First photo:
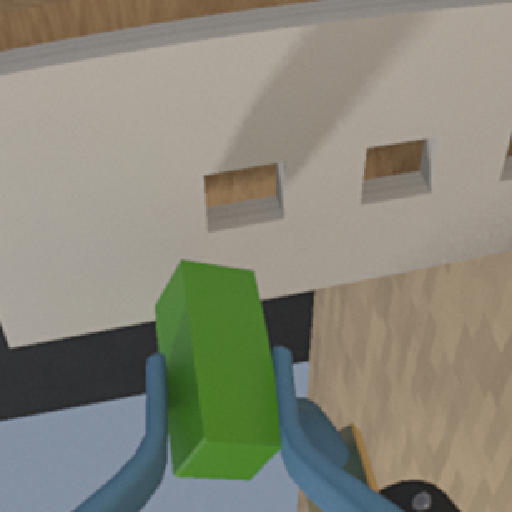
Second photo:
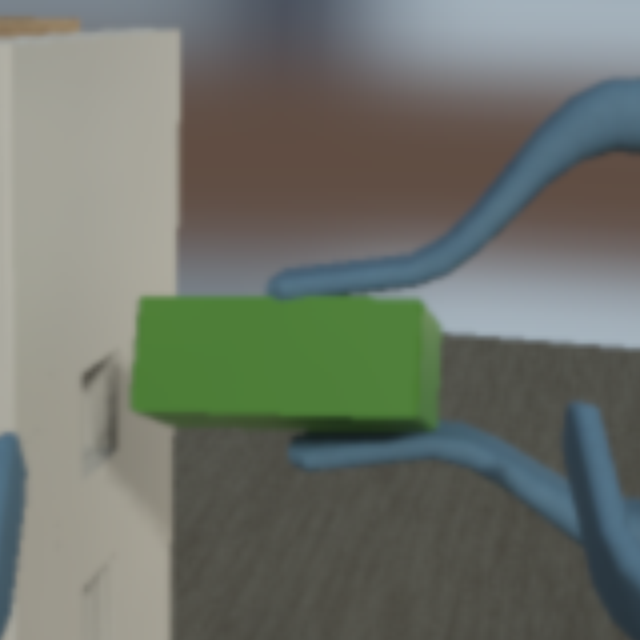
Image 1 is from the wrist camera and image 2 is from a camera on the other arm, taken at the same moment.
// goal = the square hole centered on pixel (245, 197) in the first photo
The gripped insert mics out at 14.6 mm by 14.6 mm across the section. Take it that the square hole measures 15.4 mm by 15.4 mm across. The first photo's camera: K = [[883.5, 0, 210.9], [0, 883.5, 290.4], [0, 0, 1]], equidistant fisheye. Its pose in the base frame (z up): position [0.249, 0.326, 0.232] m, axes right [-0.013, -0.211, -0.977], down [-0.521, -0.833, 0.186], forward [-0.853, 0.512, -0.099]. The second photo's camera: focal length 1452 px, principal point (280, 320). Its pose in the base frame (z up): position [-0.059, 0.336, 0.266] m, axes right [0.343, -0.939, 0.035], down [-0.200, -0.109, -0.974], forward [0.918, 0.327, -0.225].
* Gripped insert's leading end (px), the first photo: (203, 286)
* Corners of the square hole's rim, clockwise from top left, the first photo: (203, 175), (286, 161), (284, 219), (207, 233)
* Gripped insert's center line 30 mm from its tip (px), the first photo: (224, 428)
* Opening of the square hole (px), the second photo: (100, 413)
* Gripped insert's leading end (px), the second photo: (152, 363)
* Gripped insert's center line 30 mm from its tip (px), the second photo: (378, 367)
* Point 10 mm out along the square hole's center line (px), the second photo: (169, 420)
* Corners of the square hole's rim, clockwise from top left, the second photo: (82, 374), (118, 347), (117, 449), (82, 483)
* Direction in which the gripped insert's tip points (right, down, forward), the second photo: [-0.96, -0.01, 0.27]
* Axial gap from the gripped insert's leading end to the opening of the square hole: 10.6 mm
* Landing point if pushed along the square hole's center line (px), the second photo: (75, 356)
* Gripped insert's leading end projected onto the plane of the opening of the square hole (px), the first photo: (192, 246)
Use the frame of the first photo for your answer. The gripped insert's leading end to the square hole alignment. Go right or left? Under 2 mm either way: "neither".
Right
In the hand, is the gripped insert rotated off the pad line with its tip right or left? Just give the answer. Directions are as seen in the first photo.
Left
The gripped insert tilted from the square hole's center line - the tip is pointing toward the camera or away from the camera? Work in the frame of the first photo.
Toward
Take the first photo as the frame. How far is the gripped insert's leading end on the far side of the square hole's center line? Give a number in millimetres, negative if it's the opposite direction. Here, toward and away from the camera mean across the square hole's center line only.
8.7
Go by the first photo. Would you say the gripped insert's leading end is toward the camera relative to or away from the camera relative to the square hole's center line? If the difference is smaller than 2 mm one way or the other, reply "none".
Away
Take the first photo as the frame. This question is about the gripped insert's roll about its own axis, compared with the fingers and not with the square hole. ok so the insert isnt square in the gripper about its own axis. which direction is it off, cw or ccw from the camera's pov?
cw
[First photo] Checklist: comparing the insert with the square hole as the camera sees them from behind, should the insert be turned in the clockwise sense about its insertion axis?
No
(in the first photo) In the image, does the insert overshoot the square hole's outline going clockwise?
Yes.
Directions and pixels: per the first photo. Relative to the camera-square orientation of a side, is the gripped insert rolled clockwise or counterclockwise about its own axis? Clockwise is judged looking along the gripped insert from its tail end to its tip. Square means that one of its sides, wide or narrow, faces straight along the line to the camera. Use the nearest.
Clockwise
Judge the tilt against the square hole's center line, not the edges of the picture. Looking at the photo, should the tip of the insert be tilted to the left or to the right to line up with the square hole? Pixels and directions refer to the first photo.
To the left.
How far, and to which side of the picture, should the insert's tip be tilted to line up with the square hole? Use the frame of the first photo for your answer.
5° to the left
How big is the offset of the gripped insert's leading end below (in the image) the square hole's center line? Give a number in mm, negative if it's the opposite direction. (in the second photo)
-7.4
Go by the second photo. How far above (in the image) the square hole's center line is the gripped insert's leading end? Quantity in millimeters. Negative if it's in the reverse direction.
7.4
